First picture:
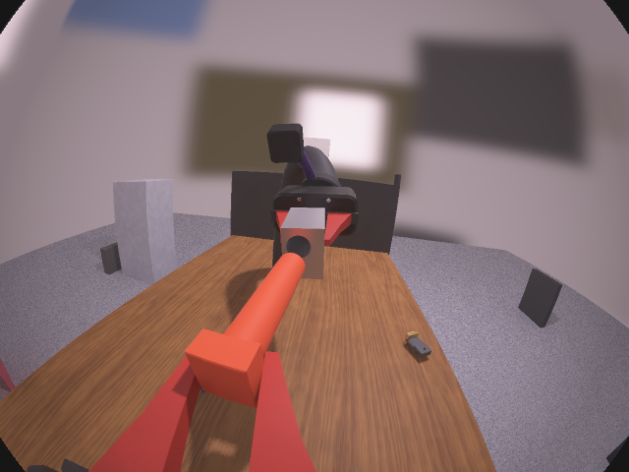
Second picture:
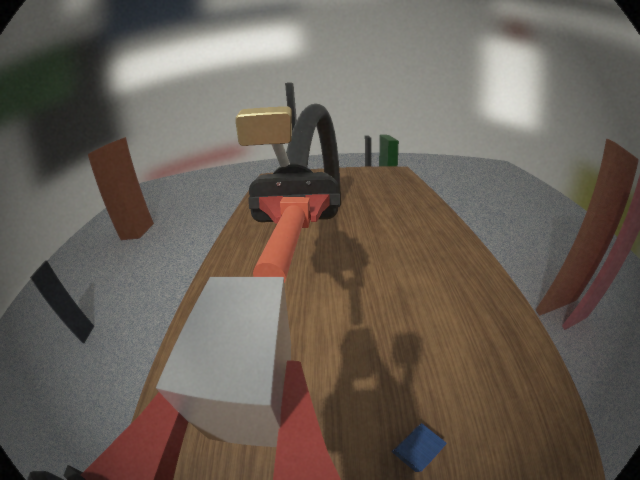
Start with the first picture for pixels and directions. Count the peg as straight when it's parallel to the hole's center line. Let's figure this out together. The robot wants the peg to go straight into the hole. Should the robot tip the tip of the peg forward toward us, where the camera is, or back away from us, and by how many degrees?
Forward toward us, 2 degrees.
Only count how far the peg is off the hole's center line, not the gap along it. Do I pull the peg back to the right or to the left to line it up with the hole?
right
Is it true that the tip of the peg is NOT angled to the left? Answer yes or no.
yes
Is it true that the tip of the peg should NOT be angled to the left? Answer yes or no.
no
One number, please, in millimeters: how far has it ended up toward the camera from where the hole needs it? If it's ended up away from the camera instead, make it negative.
-2 mm
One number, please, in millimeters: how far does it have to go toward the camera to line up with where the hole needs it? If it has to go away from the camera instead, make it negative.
+2 mm
